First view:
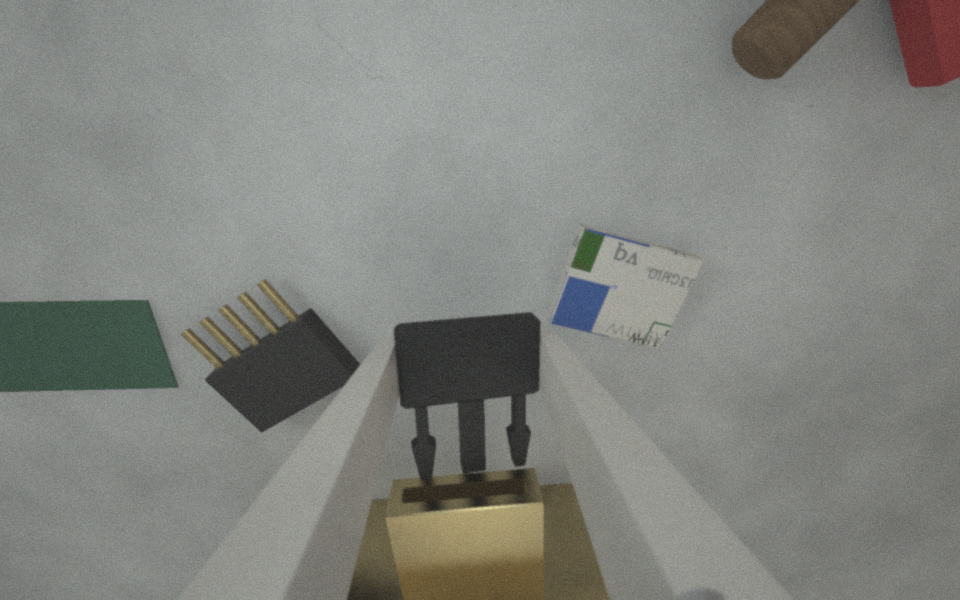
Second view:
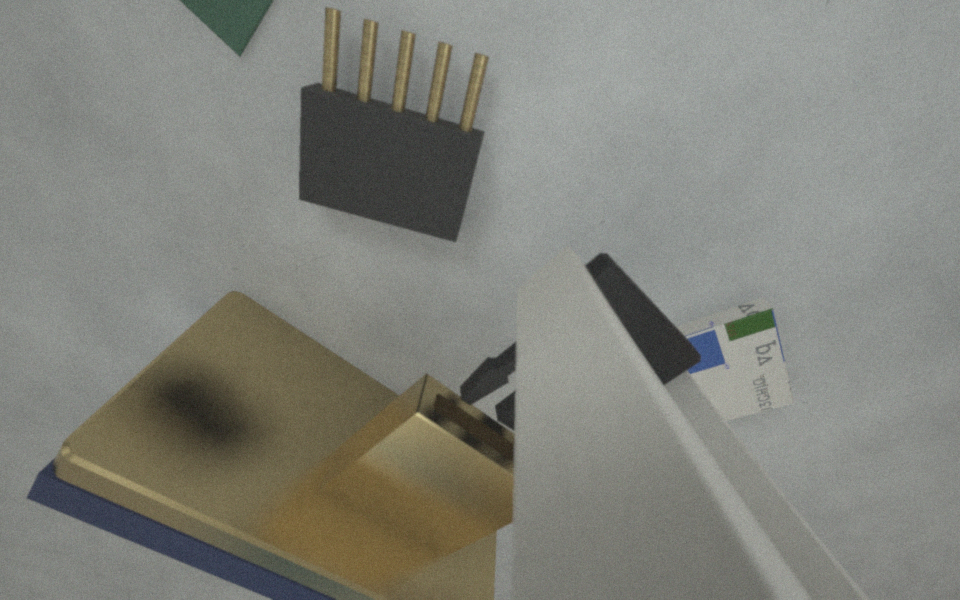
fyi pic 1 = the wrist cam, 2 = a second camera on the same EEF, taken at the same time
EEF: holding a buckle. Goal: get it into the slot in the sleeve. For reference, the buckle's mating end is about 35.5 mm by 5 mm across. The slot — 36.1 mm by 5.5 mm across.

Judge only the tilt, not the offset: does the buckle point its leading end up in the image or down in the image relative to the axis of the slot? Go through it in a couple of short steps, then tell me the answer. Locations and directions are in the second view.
Leading end at (504, 419)
30 mm back along its center line: (595, 353)
If it were straight, that would be at (594, 358)
The difference has a component of 4.4 px up in the image
At about 4.41 px/mm, that's 4.4 / 4.41 = 1.0 mm
Its rear end leans asin(1.0 / 30) = 2° that way, so its leading end points down in the image
Answer: down
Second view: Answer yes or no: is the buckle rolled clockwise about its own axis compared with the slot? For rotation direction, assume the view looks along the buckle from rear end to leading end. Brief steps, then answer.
Across its leading end, its midline runs from (460, 392) to (542, 443)
Matched to the slot, that would run from (460, 385) to (544, 450)
So it's rolled about 8° counterclockwise
Answer: no
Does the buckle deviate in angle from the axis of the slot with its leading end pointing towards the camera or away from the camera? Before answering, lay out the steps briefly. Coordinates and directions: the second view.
Leading end at (504, 419)
30 mm back along its center line: (595, 353)
If it were straight, that would be at (594, 358)
The difference has a component of 5.0 px away from the camera
At about 1.41 px/mm, that's 5.0 / 1.41 = 3.5 mm
Its rear end leans asin(3.5 / 30) = 7° that way, so its leading end points towards the camera
Answer: towards
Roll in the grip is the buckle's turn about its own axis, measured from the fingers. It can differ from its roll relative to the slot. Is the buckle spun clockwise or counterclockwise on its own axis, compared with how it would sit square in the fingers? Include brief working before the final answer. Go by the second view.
Across its leading end, its midline runs from (460, 392) to (542, 443)
Square in the fingers, that would run from (460, 385) to (544, 450)
So it's rolled about 8° counterclockwise
Answer: counterclockwise
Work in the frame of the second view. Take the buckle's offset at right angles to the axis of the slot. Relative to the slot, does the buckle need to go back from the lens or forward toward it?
Forward toward the lens, 7.2 mm.
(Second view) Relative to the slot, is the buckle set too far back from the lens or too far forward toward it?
Too far back from the lens, 7.2 mm.
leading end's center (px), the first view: (473, 467)
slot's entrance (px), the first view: (464, 490)
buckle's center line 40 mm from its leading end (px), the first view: (468, 346)
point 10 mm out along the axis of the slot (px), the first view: (461, 464)
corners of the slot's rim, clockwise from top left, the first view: (403, 487), (524, 477), (527, 493), (400, 503)
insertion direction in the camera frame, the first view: [0.07, 0.91, 0.41]
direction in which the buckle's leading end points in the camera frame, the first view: [0.02, 0.95, 0.30]
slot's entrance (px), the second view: (491, 437)
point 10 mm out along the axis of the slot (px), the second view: (519, 419)
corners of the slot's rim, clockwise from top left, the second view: (436, 391), (540, 462), (541, 481), (432, 409)
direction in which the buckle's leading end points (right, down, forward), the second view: [-0.71, 0.62, 0.33]
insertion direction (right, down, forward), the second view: [-0.67, 0.60, 0.45]
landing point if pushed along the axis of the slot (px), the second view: (500, 421)
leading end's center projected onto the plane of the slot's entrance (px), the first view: (473, 471)
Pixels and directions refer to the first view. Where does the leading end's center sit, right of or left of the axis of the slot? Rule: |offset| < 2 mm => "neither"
right
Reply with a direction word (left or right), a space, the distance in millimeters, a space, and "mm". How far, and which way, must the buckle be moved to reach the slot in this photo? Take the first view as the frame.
left 3.3 mm
